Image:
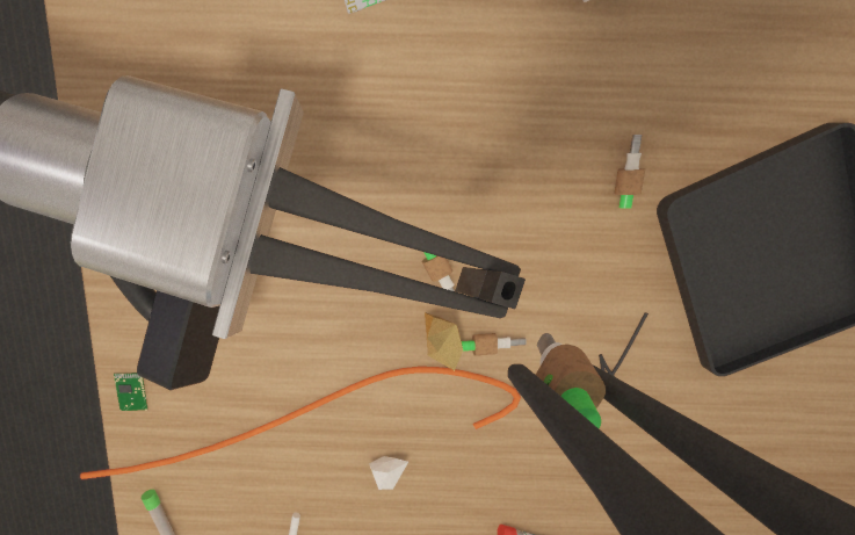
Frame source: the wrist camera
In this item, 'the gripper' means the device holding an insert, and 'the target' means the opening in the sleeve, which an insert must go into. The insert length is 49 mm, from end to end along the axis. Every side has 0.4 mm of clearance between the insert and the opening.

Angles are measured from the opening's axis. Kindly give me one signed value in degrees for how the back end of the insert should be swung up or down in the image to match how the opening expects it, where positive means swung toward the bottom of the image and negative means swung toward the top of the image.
-15°
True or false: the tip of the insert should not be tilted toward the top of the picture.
True
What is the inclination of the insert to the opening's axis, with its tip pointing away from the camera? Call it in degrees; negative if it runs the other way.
12
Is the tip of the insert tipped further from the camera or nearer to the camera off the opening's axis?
further
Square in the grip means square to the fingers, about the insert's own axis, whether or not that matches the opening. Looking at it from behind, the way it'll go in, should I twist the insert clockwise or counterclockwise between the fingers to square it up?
counterclockwise
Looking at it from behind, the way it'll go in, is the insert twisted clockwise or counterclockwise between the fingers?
clockwise
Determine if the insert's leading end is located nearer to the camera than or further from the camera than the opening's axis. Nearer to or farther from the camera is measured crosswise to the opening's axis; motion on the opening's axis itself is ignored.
further
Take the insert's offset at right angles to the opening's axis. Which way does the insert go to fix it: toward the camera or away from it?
Toward the camera, 8 mm.
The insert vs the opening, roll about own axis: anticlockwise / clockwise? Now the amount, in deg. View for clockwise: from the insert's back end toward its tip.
clockwise, 5°
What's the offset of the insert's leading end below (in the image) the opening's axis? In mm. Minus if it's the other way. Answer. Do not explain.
12
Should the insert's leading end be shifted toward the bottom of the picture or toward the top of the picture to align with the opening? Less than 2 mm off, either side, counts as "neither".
up
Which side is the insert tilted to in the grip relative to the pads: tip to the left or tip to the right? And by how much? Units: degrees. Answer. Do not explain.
right, 15°
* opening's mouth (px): [508, 290]
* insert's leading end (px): [544, 341]
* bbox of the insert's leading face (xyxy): [536, 332, 552, 349]
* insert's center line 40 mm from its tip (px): [574, 403]
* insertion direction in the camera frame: [-0.02, -0.10, 1.00]
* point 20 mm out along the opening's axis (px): [535, 296]
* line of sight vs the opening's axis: 23°
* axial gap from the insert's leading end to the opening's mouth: 19 mm
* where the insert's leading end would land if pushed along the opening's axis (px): [518, 330]
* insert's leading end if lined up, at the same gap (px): [534, 296]
